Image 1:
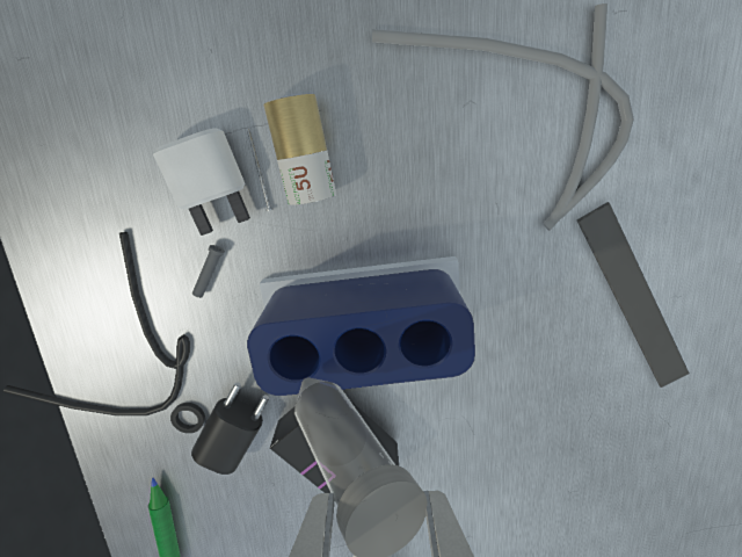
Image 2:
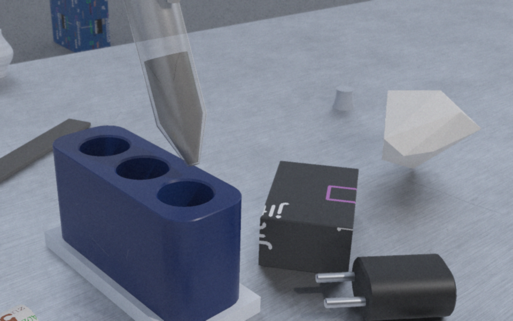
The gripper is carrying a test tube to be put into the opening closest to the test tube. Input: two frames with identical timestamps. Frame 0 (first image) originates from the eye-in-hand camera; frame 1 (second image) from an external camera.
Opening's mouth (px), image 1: (294, 359)
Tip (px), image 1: (307, 383)
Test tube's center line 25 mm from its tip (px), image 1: (324, 411)
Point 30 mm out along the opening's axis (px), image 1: (282, 395)
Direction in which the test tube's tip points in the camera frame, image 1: [-0.40, -0.26, 0.88]
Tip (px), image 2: (193, 164)
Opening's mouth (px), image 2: (185, 192)
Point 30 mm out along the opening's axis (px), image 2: (184, 126)
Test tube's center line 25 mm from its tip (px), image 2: (178, 108)
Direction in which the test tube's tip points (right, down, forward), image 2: [0.23, 0.96, 0.13]
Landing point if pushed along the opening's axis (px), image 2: (193, 180)
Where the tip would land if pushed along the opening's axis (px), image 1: (309, 374)

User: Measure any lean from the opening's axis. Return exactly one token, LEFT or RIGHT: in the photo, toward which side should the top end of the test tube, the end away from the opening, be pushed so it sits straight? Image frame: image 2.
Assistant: RIGHT

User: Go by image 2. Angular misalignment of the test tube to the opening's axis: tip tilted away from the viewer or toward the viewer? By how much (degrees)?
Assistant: Toward, 19 deg

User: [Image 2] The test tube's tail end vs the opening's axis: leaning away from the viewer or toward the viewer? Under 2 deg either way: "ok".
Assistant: Away

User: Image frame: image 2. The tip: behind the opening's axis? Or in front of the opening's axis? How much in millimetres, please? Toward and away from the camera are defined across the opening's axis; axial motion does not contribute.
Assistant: Behind, 10.3 mm

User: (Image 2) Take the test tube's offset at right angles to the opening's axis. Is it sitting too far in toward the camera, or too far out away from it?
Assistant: Too far out away from it

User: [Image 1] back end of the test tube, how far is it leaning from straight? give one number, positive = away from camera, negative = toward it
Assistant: -9°

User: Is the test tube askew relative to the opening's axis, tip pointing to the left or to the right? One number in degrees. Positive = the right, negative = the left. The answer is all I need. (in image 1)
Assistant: -22

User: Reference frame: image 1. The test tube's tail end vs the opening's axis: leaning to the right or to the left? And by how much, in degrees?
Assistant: Right, 22 deg
